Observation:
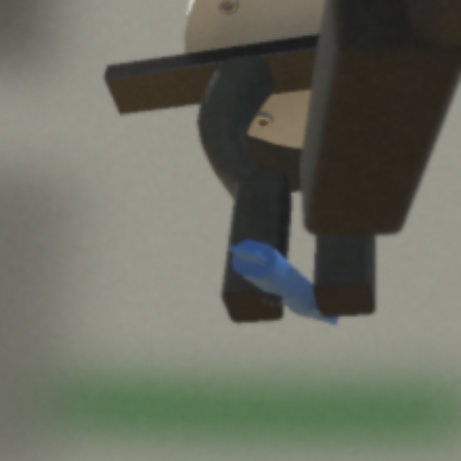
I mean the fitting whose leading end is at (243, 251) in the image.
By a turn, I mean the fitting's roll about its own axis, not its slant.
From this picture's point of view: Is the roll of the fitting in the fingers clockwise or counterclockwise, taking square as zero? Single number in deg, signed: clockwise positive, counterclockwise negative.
18

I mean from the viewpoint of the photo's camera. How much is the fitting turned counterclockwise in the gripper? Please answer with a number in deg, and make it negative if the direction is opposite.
-18

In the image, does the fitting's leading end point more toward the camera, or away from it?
Toward
